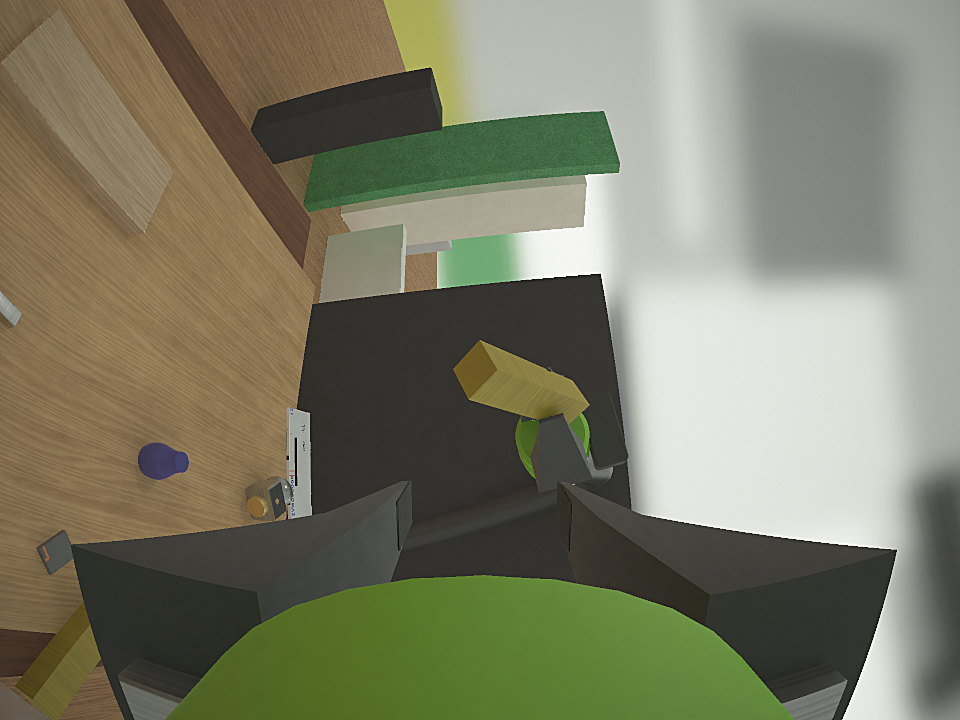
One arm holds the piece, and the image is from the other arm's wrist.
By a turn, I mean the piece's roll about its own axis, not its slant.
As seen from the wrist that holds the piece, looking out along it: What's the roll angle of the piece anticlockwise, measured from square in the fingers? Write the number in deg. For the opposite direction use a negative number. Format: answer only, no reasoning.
-20.4
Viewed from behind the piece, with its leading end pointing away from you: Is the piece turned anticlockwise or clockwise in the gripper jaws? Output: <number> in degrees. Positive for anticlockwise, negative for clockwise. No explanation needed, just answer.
-20.4
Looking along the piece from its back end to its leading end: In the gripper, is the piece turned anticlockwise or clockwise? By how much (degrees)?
20.4 degrees clockwise
